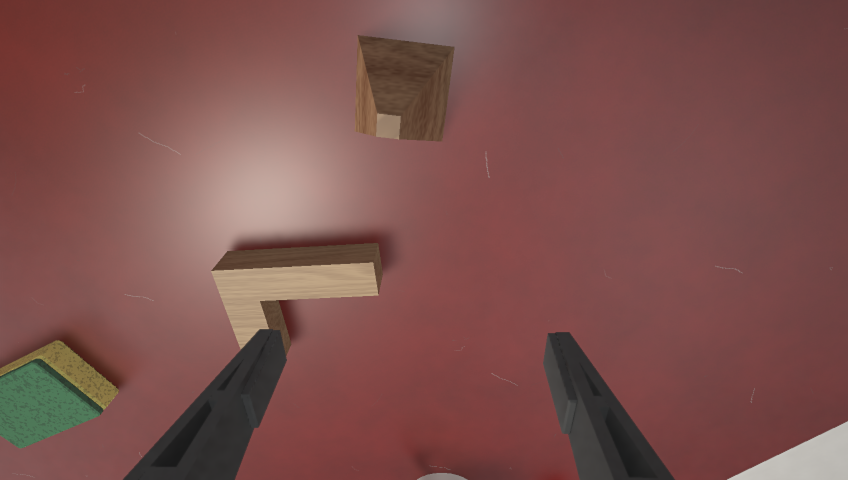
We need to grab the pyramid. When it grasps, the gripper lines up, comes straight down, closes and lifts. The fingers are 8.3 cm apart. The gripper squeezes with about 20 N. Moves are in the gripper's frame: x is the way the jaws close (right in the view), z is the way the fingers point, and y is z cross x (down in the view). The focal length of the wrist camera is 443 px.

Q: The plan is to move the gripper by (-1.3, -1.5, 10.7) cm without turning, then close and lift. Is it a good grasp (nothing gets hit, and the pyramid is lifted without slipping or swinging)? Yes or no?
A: No

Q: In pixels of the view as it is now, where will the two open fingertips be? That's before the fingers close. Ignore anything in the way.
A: (319, 178) and (480, 178)

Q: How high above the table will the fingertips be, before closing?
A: 4.5 cm

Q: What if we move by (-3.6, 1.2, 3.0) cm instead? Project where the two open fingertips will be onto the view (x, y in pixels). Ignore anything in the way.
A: (222, 315) and (431, 317)

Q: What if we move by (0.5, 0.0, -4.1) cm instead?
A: (249, 465) and (600, 472)

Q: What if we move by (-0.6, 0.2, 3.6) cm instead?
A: (298, 285) and (510, 286)

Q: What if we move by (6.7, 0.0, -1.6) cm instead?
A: (499, 387) and (802, 392)
